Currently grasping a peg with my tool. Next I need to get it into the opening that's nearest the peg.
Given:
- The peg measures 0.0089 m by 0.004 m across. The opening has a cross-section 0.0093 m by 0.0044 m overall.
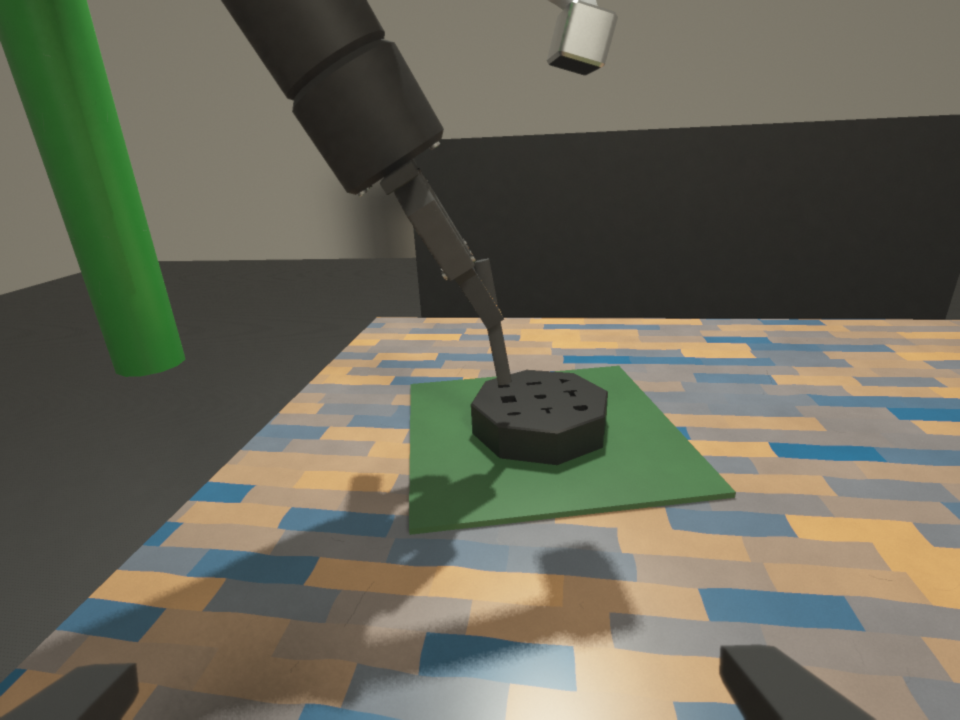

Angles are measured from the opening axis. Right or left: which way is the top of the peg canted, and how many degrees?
Left, 8 degrees
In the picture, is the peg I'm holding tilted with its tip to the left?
No
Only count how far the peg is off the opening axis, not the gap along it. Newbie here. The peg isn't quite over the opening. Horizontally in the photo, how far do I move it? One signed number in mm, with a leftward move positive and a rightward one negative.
-5.1 mm
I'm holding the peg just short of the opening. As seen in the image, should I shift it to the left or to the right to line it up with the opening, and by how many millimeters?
To the right, 5.1 mm
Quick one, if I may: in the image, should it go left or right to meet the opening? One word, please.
right
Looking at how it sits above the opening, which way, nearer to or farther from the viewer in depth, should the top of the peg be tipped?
Away from the viewer
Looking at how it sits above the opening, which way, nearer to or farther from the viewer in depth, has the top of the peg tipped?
Toward the viewer
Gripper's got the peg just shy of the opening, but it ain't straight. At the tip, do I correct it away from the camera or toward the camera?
Toward
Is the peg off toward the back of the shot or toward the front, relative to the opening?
Toward the front
